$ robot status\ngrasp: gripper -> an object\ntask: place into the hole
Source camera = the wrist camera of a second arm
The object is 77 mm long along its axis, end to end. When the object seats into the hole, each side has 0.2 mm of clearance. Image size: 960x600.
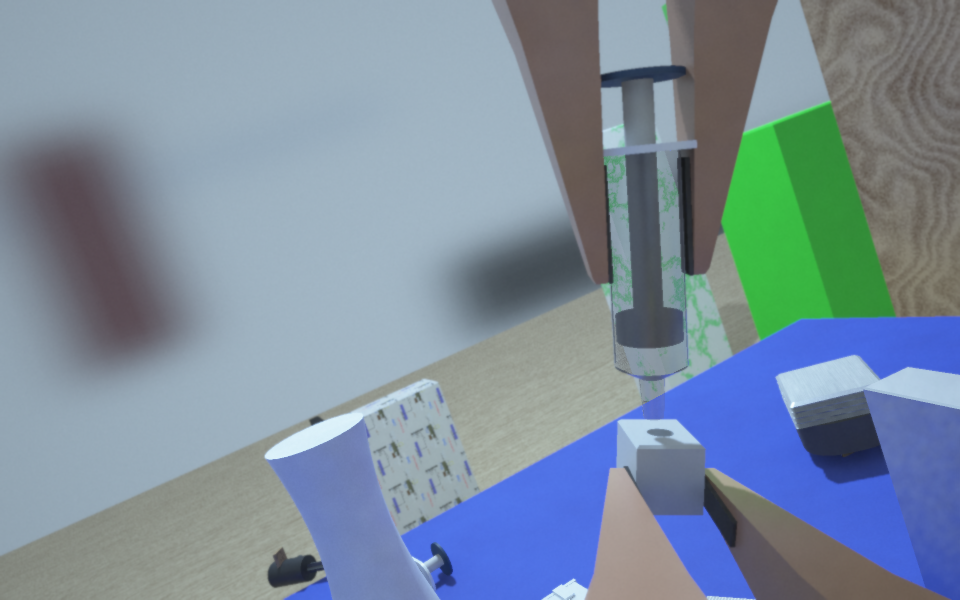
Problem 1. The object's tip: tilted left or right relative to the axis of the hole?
right

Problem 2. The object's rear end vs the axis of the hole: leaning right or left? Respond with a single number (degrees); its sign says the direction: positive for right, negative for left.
-4

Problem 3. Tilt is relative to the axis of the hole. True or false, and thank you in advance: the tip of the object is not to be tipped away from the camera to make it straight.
True

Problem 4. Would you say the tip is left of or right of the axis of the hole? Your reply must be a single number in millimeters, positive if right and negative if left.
-1.6

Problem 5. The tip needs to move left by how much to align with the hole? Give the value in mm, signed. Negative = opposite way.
-1.6

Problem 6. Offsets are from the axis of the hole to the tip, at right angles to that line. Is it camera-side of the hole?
Yes.

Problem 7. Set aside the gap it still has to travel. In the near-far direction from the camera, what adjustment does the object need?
Move it farther from the camera.

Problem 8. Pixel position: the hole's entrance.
[660, 432]

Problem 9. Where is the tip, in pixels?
[653, 416]

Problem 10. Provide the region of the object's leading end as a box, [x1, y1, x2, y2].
[643, 413, 664, 420]

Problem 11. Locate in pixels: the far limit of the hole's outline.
[660, 428]

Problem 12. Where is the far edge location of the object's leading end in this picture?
[653, 413]

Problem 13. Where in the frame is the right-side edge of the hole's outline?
[674, 433]

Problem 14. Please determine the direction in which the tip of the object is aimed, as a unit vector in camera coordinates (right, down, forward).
[0.09, 0.98, 0.19]

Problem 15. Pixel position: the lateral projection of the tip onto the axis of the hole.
[660, 414]

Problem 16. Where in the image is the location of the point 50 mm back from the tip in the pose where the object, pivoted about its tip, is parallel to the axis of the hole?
[660, 199]
